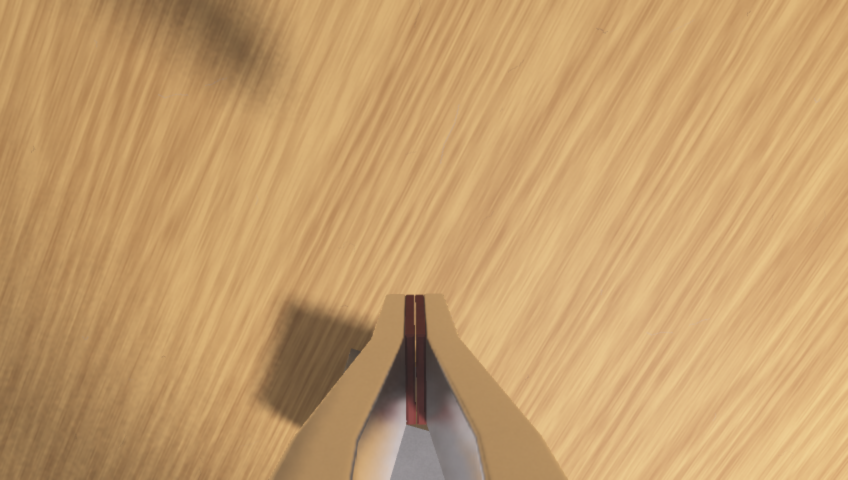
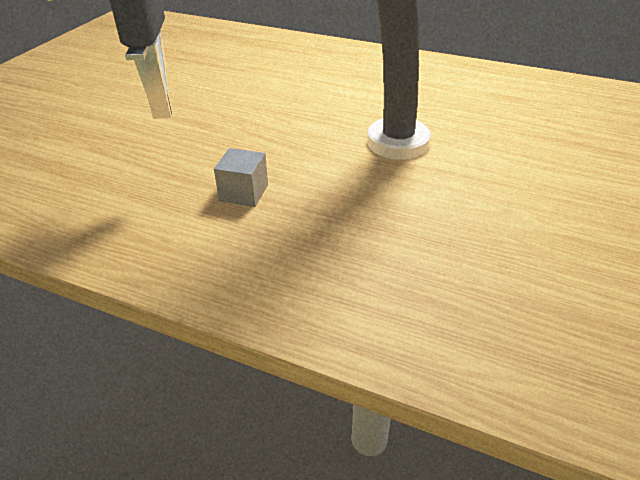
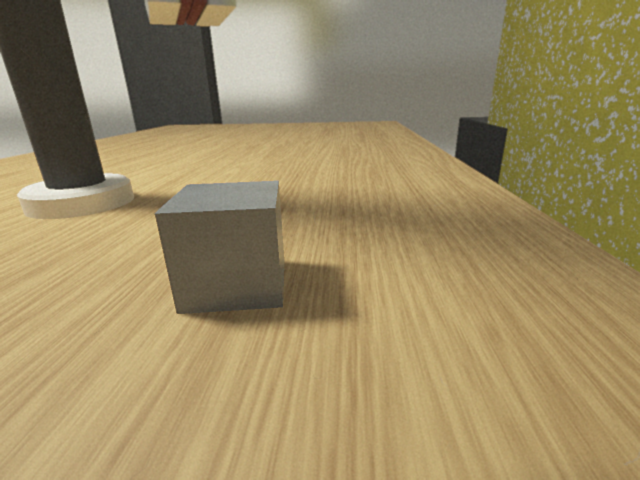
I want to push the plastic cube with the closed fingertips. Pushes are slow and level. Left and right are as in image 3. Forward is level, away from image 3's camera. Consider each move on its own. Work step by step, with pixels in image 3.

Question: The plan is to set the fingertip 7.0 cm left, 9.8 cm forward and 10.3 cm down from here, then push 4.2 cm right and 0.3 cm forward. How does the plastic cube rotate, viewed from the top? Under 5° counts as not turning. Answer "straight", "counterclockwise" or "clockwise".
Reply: Center of mass: [231, 241]
Path: [157, 265] to [231, 261]
Looking along the push, its line passes 1.7 cm left of the center of mass.
Pushing on the left turns it clockwise.
Answer: clockwise

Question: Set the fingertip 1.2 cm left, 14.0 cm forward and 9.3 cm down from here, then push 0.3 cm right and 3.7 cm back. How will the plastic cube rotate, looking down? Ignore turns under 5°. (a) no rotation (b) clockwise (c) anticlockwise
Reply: Center of mass: [231, 241]
Path: [266, 221] to [263, 243]
Looking along the push, its line passes 1.4 cm left of the center of mass.
Pushing on the left turns it clockwise.
Answer: b

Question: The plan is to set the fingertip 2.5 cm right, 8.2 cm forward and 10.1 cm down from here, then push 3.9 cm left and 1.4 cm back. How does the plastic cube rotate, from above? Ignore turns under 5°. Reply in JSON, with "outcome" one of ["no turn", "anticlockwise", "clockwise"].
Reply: Center of mass: [231, 241]
Path: [323, 270] to [244, 285]
Looking along the push, its line passes 1.7 cm left of the center of mass.
Pushing on the left turns it clockwise.
Answer: {"outcome": "clockwise"}

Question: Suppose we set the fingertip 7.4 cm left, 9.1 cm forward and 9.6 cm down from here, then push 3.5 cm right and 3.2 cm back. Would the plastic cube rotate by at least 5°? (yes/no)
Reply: Center of mass: [231, 241]
Path: [141, 258] to [183, 287]
Looking along the push, its line passes 3.0 cm right of the center of mass.
Pushing on the right turns it counterclockwise.
Answer: yes

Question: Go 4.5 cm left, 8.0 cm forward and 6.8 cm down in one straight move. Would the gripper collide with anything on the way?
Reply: Path of the gripper's tip: [189, 15] to [176, 215]
Height above the table: 10.9 cm to 4.1 cm
After 10.1 cm, a finger hits the plastic cube at [177, 198].
Answer: Yes

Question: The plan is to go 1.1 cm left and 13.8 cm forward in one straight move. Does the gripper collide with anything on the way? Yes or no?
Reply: Path of the gripper's tip: [189, 15] to [255, 65]
Height above the table: 10.9 cm to 10.9 cm
Nothing is in the way.
Answer: No

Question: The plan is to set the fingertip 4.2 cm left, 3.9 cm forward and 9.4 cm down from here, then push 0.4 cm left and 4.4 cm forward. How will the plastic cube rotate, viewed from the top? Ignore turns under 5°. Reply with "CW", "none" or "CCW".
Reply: Center of mass: [231, 241]
Path: [157, 309] to [185, 260]
Looking along the push, its line passes 2.5 cm left of the center of mass.
Pushing on the left turns it clockwise.
Answer: CW

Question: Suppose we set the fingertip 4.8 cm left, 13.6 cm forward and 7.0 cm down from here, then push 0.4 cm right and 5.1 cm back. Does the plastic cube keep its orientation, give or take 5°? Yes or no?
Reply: Center of mass: [231, 241]
Path: [207, 189] to [184, 216]
Looking along the push, its line passes 2.2 cm right of the center of mass.
Pushing on the right turns it counterclockwise.
Answer: No
